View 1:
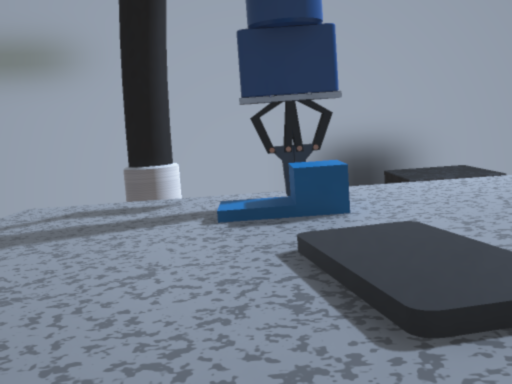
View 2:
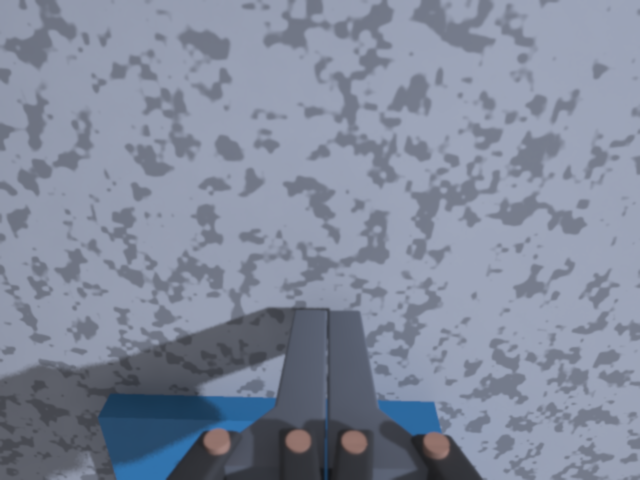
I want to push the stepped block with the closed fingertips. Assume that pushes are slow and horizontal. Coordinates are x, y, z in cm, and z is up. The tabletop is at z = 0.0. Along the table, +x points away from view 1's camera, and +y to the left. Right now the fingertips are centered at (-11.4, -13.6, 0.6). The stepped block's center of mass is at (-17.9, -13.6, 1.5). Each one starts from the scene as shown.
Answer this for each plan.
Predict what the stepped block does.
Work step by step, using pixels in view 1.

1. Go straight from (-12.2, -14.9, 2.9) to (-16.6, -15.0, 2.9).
Center of mass: (301, 192)
Path: (309, 169) to (315, 173)
Looking along the push, its line passes 1.4 cm left of the center of mass.
Pushing on the left turns it clockwise.
Answer: It slides, and turns clockwise by about 5° (seen from above).

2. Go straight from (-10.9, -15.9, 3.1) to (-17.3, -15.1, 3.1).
Center of mass: (301, 192)
Path: (318, 165) to (317, 172)
Looking along the push, its line passes 1.4 cm left of the center of mass.
Pushing on the left turns it clockwise.
Answer: It slides, and turns clockwise by about 10° (seen from above).

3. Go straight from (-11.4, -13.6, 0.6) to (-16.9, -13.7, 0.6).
Center of mass: (301, 192)
Path: (296, 194) to (302, 202)
Looking along the push, its line passes 0.1 cm left of the center of mass.
That leaves almost no lever to turn it.
Answer: It slides along with almost no turn.
